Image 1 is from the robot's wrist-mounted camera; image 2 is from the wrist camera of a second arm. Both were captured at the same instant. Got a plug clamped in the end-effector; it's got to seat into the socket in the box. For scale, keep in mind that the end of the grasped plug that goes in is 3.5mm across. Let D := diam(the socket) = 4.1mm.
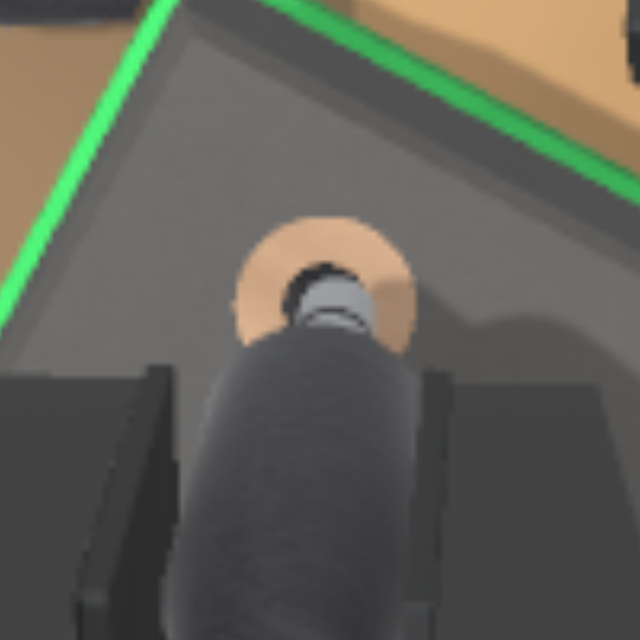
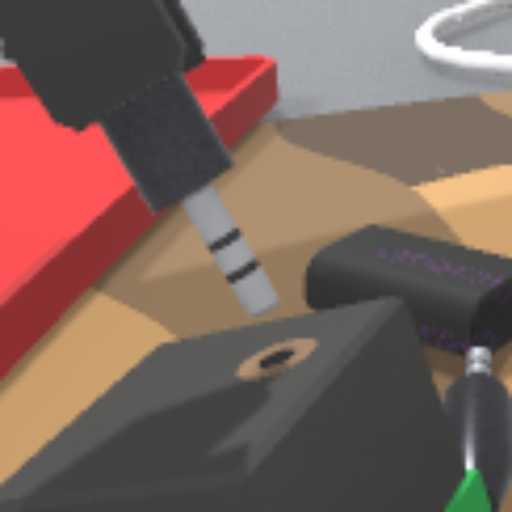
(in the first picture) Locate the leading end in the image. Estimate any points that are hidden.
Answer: (337, 309)
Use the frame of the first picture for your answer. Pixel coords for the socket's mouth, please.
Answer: (325, 305)
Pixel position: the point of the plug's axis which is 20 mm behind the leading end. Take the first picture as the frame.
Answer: (308, 487)
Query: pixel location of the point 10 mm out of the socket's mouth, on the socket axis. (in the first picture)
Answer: (329, 350)
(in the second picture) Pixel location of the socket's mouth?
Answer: (276, 358)
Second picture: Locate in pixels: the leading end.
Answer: (266, 310)
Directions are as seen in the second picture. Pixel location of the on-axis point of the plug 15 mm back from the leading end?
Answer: (188, 180)
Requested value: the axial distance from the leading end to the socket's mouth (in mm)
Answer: 5
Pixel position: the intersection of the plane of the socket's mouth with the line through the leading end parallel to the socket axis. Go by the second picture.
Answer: (284, 356)
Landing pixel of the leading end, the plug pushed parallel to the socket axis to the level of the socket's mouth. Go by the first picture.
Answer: (335, 287)
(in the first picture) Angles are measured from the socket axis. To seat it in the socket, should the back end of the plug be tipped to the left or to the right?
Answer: right
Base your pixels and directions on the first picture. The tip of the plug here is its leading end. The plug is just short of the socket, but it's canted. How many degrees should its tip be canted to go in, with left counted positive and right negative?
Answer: +5°
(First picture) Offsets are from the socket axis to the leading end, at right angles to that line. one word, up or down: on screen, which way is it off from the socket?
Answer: up
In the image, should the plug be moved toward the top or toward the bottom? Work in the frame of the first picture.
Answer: Bottom
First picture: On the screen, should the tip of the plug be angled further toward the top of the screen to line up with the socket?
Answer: No
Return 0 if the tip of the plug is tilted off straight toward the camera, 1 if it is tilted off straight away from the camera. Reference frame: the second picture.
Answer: 0
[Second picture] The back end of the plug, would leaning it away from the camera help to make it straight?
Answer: No
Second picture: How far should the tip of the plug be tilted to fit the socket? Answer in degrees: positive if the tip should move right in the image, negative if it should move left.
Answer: -8°
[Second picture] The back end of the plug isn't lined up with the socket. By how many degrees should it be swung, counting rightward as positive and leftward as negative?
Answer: +8°
